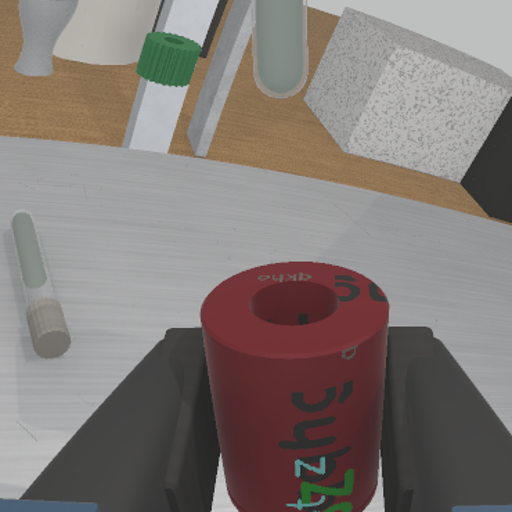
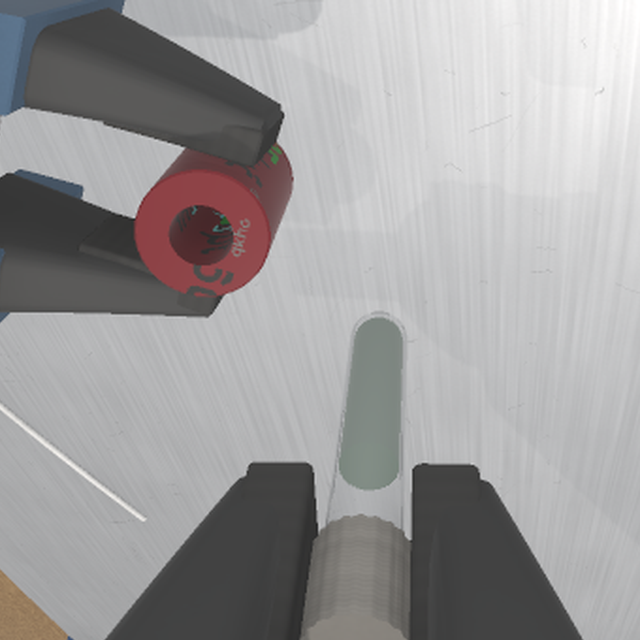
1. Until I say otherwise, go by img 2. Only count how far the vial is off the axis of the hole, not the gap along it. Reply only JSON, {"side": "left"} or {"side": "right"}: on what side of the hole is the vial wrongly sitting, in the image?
{"side": "right"}
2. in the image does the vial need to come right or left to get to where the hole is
left
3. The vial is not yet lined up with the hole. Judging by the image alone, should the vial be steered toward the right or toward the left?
Toward the left
